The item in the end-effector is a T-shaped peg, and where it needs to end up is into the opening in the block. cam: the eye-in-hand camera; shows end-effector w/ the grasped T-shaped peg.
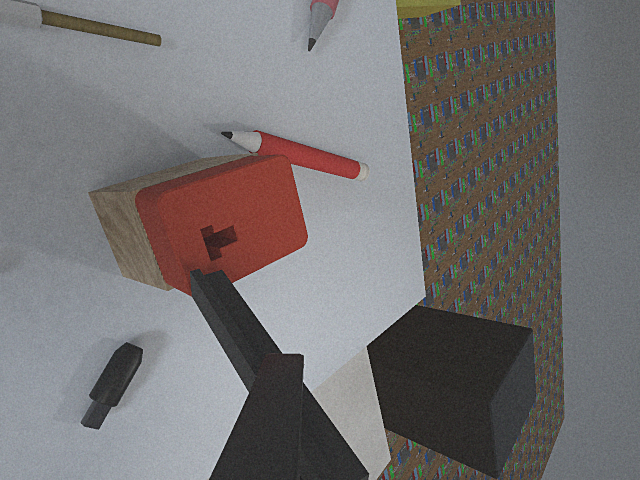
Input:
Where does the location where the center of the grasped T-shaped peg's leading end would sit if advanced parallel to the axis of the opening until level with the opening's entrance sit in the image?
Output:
[198, 274]
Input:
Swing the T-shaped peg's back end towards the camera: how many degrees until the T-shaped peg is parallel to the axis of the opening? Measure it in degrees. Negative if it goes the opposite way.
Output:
8
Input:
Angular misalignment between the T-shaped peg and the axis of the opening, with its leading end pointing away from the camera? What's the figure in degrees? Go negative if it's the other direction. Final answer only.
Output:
-8
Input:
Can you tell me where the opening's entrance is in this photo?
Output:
[221, 239]
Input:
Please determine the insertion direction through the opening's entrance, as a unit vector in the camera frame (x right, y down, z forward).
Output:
[-0.66, -0.12, 0.74]
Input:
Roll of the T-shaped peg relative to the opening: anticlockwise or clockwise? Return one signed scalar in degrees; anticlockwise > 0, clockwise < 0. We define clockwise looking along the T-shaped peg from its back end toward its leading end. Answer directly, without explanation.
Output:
-6
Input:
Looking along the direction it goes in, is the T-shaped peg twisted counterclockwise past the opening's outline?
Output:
No.
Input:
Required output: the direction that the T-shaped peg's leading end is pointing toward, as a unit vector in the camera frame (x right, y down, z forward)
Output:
[-0.57, -0.52, 0.63]
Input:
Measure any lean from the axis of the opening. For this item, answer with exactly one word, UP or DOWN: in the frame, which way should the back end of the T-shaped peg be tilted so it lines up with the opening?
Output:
UP
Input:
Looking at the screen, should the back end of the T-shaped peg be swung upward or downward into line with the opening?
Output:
upward
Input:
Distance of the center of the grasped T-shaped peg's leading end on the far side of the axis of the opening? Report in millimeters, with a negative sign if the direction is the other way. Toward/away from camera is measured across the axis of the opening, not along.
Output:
-4.3
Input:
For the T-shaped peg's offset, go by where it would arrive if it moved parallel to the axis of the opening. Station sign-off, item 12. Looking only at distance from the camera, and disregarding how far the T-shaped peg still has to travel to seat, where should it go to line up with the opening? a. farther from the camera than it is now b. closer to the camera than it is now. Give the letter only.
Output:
a
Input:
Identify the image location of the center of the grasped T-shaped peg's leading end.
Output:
[206, 278]
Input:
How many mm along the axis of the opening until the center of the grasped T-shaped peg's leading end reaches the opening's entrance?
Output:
7.0 mm
